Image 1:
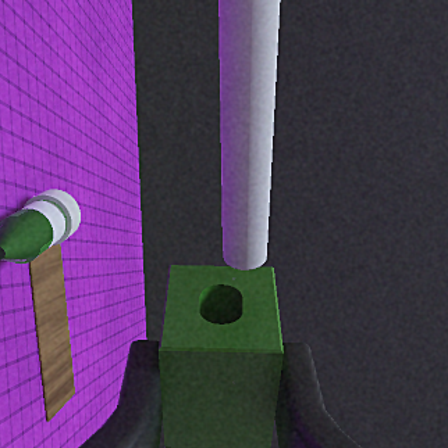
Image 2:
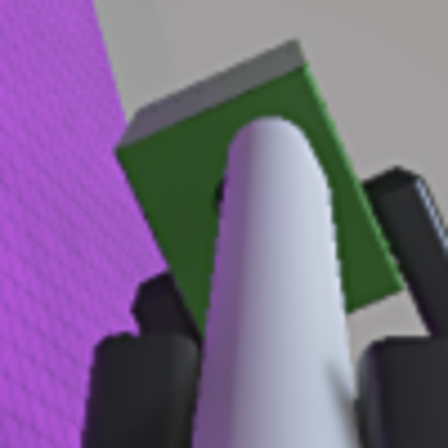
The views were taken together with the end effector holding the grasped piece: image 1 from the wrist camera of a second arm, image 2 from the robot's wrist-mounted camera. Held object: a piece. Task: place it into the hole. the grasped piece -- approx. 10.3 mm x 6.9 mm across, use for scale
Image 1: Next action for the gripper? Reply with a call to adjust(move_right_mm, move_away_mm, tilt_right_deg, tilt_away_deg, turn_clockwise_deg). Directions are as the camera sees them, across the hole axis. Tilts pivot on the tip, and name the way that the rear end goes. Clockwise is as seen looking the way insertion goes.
adjust(-3.3, -4.3, 2, 4, 2)
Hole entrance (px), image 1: [221, 303]
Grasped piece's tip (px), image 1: [244, 253]
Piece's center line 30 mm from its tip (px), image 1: [247, 58]
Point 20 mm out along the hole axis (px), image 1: [224, 193]
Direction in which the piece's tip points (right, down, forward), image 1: [0.04, 0.71, 0.70]
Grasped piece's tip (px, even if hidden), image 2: [278, 174]
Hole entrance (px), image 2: [260, 221]
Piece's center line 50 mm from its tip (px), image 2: [279, 352]
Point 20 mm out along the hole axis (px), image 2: [261, 263]
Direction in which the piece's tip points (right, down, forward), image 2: [0.02, -0.27, 0.96]
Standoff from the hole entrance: 7 mm
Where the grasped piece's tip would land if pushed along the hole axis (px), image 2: [277, 163]
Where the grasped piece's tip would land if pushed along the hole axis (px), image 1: [242, 288]
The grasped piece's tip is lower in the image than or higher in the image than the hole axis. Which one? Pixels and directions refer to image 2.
Higher
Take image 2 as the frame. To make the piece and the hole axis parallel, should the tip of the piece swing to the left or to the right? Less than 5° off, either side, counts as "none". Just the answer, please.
none
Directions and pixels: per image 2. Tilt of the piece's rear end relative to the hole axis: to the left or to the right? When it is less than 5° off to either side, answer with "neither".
neither
